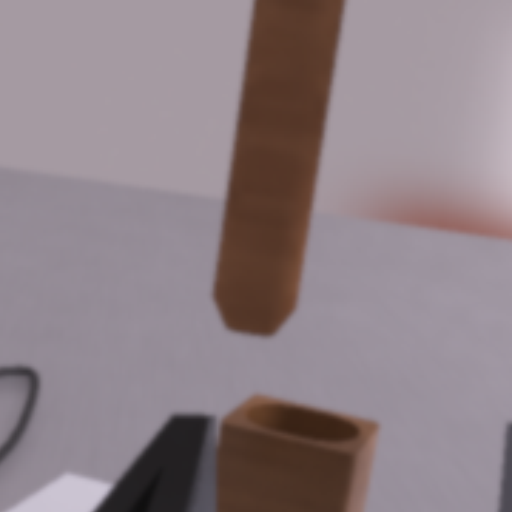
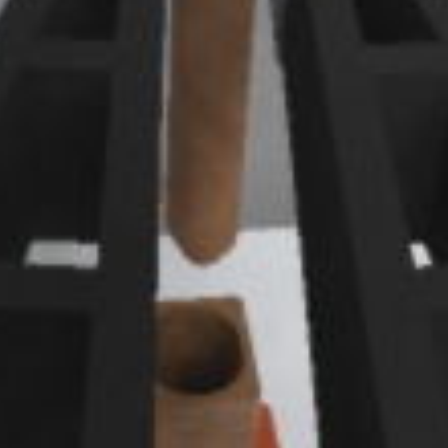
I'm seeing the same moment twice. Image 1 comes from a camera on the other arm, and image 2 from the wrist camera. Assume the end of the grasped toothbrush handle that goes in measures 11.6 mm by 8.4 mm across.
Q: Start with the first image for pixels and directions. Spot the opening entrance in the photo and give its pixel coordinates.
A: [302, 422]
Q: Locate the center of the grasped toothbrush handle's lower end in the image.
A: [250, 330]
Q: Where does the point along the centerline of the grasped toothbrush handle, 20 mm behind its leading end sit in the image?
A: [271, 186]
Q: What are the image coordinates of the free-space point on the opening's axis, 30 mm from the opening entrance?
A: [338, 204]
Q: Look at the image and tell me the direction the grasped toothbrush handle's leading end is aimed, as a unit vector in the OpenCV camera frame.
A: [-0.16, 0.96, 0.22]
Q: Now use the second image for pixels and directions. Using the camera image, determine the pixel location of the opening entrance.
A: [194, 349]
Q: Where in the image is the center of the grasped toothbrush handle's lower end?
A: [199, 247]
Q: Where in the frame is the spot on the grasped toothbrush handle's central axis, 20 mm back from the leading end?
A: [205, 142]
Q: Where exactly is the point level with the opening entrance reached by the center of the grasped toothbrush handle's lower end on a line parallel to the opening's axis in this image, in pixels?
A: [197, 296]
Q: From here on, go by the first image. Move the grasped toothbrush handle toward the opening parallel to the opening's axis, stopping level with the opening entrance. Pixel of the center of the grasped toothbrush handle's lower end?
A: [239, 403]
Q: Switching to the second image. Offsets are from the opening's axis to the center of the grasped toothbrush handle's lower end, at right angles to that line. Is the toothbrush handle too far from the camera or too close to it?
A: Too far from the camera, by 10 mm.
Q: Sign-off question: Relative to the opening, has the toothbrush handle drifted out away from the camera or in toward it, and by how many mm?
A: Out away from the camera, 10 mm
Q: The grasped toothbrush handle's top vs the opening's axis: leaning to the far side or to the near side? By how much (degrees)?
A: 0 deg
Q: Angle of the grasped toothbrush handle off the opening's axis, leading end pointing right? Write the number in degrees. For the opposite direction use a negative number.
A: 0
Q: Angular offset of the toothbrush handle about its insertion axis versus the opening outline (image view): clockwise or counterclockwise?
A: counterclockwise
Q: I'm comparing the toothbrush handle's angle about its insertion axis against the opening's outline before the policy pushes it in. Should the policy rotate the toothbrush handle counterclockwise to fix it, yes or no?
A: No.
